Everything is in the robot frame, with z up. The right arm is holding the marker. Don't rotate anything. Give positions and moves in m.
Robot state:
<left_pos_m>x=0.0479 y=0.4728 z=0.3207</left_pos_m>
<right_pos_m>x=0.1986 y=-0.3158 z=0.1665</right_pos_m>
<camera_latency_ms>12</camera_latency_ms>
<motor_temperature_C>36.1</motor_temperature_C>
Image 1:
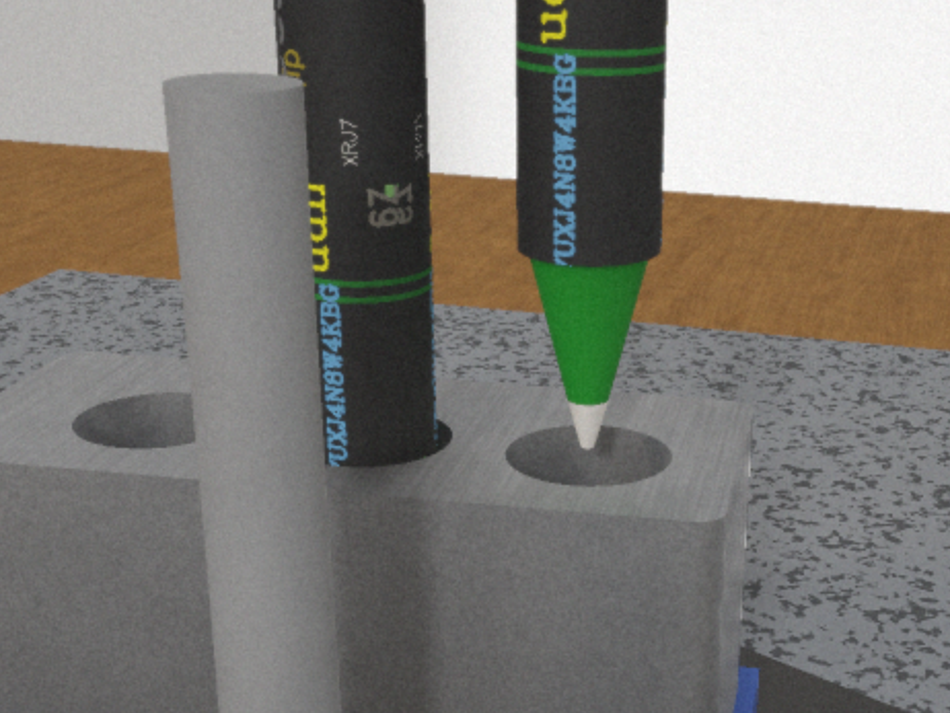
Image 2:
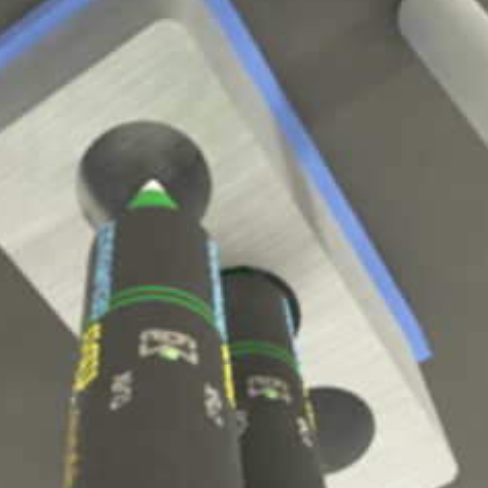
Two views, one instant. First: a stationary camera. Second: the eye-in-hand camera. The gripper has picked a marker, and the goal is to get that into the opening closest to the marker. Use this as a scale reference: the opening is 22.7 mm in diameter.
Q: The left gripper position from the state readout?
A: x=0.0479 y=0.4728 z=0.3207
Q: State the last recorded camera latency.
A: 12 ms
